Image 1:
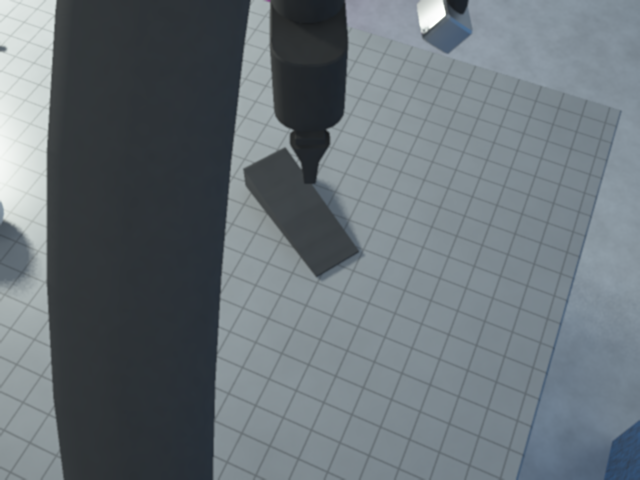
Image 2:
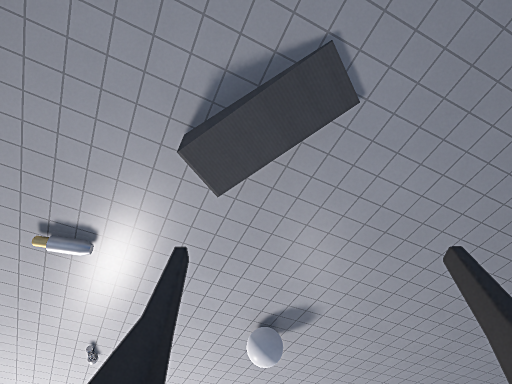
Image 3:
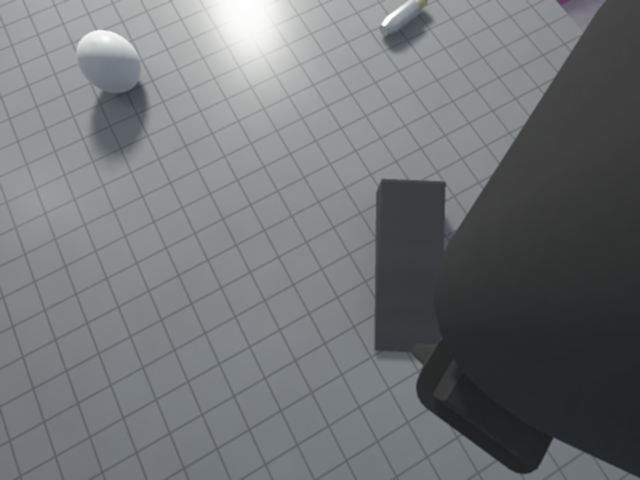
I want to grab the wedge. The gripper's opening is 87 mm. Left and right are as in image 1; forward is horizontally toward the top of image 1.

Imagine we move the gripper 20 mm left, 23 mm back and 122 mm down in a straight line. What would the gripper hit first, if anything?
The wedge
